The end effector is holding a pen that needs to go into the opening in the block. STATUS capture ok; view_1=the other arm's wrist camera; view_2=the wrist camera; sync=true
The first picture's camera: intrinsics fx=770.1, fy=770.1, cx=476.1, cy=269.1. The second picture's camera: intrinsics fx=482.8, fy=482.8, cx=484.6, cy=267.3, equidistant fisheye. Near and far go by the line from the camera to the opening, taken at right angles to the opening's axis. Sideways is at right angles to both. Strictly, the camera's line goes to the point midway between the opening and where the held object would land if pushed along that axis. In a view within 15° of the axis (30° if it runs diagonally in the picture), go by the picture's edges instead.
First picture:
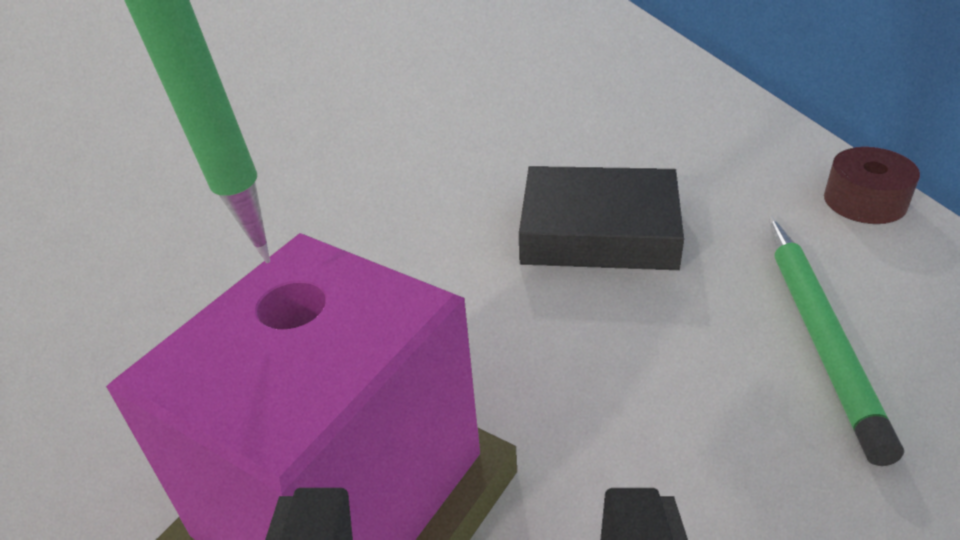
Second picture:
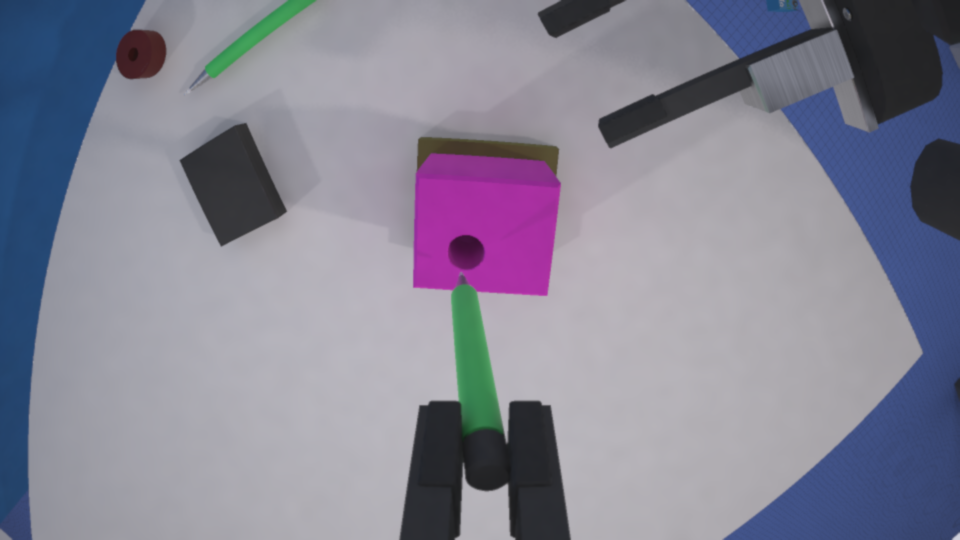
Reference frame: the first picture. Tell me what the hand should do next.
Tilt the pen's back end 4° to the right and 3° away from the viewer, pivoting on its leading end. Shift the pen 2.3 mm to the right and 5.8 mm toward the viewer. Then guide it straight in.
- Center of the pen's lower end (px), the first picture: [267, 261]
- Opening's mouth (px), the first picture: [291, 304]
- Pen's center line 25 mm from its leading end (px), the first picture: [234, 182]
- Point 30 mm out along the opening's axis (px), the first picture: [261, 206]
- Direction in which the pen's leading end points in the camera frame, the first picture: [0.11, 0.70, 0.70]
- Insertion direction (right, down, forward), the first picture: [0.06, 0.76, 0.65]
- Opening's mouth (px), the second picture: [466, 252]
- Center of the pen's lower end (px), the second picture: [461, 272]
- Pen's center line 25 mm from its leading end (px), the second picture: [464, 296]
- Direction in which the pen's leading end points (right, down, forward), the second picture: [-0.09, -0.37, 0.93]
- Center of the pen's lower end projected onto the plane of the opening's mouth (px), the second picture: [462, 264]
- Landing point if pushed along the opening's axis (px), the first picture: [277, 292]

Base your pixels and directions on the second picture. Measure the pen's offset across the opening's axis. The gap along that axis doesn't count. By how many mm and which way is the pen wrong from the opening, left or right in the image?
1.1 mm left

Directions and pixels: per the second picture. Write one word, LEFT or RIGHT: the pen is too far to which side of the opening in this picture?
LEFT
